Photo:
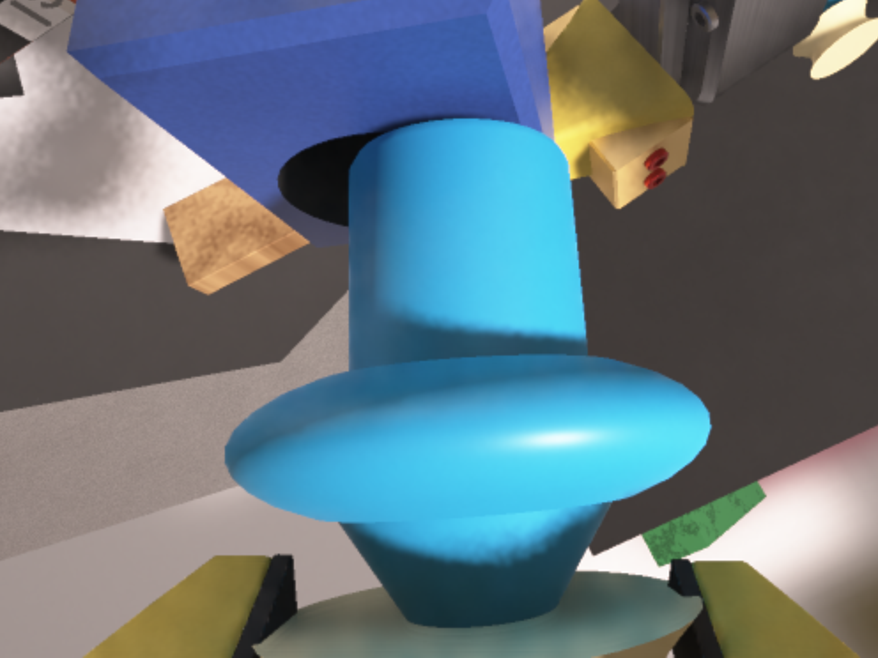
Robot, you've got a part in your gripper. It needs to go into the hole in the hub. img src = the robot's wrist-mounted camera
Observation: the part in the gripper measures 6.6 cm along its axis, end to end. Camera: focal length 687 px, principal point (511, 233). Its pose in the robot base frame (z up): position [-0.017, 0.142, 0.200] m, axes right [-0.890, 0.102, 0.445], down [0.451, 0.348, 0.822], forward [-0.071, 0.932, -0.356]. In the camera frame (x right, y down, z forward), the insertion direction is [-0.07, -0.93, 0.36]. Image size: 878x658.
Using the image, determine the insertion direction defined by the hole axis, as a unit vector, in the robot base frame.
[-0.38, 0.01, -0.92]
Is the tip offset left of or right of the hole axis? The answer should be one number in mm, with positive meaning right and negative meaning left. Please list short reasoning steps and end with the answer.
Tip at (460, 166), hole at (397, 188)
Gap along the axis ≈ 1.0 mm
Pushed straight in, it lands at (459, 159)
Its miss has a component of 63.2 px right
Scale that way ≈ 7.71 px/mm
Offset = 63.2 / 7.71 = 8.2 mm
Answer: 8.2
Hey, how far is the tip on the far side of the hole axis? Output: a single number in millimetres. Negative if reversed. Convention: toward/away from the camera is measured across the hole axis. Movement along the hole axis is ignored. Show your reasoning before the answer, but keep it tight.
Tip at (460, 166), hole at (397, 188)
Gap along the axis ≈ 1.0 mm
Pushed straight in, it lands at (459, 159)
Its miss has a component of 28.3 px closer to the camera
Scale that way ≈ 3.42 px/mm
Offset = 28.3 / 3.42 = 8.3 mm
Answer: -8.3
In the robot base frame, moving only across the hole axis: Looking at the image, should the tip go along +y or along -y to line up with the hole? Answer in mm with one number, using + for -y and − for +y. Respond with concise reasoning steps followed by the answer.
Move right ≈ -8.2 mm, along [-0.90, 0.20, 0.38]
Move farther from the camera ≈ 8.3 mm, along [0.19, 0.98, -0.07]
y: -8.2 × 0.2 + 8.3 × 0.98 = 6.5 mm
Answer: -6.5
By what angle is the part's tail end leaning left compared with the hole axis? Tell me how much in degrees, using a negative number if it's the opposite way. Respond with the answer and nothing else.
0
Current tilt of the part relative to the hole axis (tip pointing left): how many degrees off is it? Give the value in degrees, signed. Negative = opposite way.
0
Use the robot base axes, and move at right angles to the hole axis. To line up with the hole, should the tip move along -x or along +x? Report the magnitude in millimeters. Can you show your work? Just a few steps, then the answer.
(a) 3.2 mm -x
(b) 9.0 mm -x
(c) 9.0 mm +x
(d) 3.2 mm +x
Move right ≈ -8.2 mm, along [-0.90, 0.20, 0.38]
Move farther from the camera ≈ 8.3 mm, along [0.19, 0.98, -0.07]
x: -8.2 × -0.9 + 8.3 × 0.19 = 9.0 mm
Answer: c
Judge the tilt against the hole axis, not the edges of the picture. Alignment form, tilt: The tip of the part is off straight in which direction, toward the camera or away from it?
The tip is off straight by 4° toward the camera.
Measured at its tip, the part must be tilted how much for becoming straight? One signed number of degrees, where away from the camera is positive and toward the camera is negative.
+4°
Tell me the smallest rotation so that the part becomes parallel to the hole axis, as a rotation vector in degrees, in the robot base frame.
[3, 0, -1]
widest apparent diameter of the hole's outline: 233 px
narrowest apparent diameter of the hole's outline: 99 px
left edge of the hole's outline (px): (279, 191)
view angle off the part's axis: 67°
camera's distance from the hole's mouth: 9.5 cm
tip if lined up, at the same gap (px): (397, 195)
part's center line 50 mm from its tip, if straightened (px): (481, 618)
